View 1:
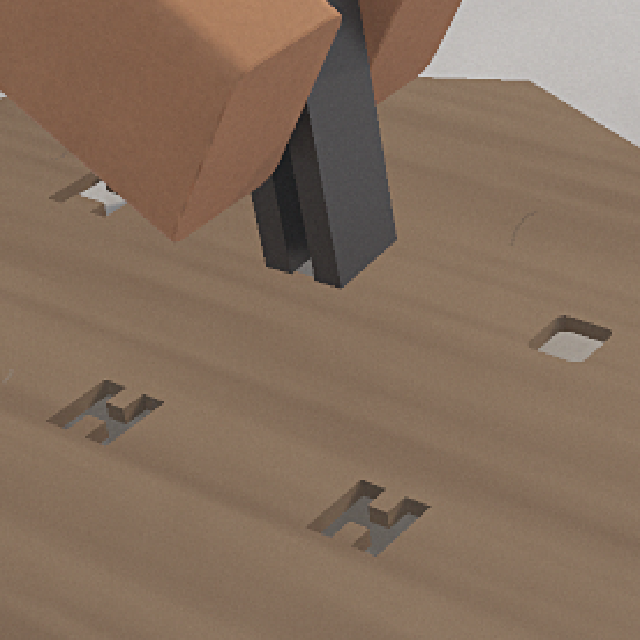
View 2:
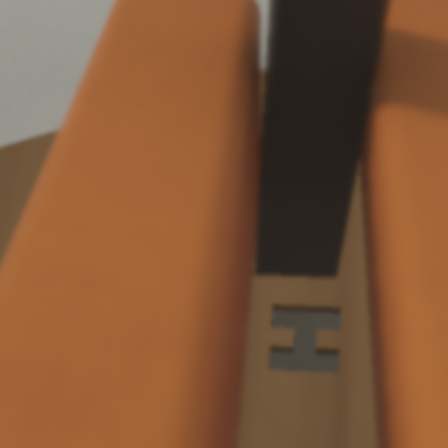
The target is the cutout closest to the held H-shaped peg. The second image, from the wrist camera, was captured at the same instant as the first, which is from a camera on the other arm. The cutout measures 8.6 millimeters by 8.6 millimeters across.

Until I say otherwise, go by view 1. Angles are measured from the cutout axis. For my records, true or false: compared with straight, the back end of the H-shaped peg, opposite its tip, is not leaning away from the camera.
True
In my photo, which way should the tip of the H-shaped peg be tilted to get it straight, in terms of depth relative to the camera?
Toward the camera
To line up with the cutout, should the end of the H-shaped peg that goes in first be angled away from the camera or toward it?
toward
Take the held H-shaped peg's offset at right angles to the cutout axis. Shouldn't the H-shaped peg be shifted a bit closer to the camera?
Yes
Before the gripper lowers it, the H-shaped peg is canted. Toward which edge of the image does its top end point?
Left
